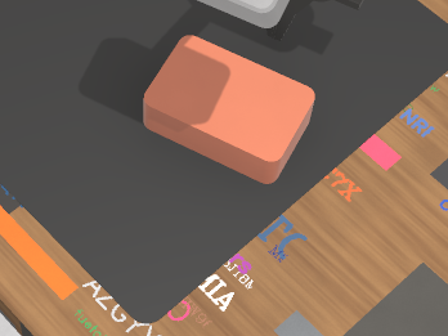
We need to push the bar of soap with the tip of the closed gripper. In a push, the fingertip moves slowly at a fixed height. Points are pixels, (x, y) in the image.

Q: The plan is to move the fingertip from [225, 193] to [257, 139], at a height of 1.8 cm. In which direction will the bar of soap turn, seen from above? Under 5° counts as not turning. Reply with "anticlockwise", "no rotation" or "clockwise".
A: anticlockwise
